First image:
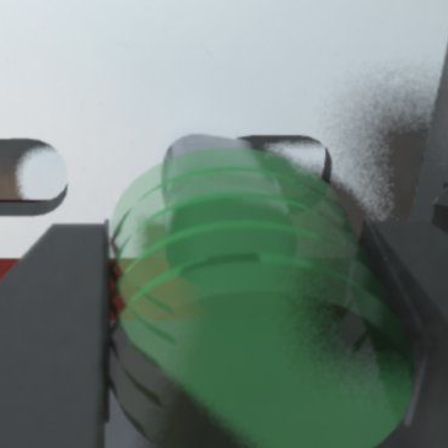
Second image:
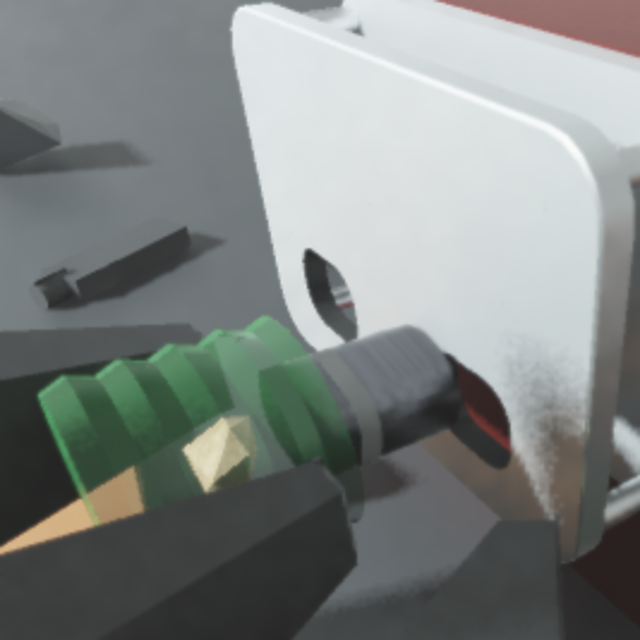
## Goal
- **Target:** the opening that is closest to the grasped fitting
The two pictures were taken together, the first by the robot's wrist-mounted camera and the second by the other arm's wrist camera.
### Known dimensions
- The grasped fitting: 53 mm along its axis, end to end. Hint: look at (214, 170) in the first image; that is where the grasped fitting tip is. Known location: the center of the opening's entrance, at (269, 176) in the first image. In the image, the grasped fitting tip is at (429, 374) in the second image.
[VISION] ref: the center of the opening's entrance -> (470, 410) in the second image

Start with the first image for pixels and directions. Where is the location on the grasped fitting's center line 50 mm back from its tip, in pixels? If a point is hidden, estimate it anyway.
(257, 372)

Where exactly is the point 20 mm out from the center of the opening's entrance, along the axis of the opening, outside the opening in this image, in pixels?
(292, 242)

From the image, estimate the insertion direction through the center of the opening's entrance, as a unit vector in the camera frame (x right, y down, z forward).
[0.05, -0.49, 0.87]

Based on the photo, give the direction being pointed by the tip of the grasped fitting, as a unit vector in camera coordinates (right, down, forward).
[0.07, -0.46, 0.88]

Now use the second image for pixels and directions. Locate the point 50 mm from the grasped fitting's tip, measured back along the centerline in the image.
(109, 493)

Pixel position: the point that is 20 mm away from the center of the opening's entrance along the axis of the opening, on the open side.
(357, 461)

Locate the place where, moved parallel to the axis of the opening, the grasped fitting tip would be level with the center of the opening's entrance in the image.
(434, 372)

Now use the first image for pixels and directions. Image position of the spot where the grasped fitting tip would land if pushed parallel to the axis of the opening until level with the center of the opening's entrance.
(213, 167)

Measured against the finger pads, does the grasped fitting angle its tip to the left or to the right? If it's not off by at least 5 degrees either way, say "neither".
neither

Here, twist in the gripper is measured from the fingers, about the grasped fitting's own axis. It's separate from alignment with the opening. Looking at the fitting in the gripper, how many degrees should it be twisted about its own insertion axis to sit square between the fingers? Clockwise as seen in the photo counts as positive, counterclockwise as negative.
-10.2°

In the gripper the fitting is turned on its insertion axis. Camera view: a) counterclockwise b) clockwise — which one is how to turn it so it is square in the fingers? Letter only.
a

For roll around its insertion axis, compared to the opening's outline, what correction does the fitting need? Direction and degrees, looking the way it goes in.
Counterclockwise 10.2°

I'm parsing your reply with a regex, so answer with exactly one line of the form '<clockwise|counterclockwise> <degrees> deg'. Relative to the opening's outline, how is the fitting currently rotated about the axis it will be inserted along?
clockwise 10.2 deg

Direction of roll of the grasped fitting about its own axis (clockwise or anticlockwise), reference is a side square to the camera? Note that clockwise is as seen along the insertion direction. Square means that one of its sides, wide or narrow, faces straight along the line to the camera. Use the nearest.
clockwise

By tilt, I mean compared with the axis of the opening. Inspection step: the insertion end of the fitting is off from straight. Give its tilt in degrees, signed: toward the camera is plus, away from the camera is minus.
-2.0°

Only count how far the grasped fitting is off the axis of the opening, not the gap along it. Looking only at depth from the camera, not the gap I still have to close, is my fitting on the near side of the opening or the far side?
It's on the near side.

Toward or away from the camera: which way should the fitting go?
Away from the camera
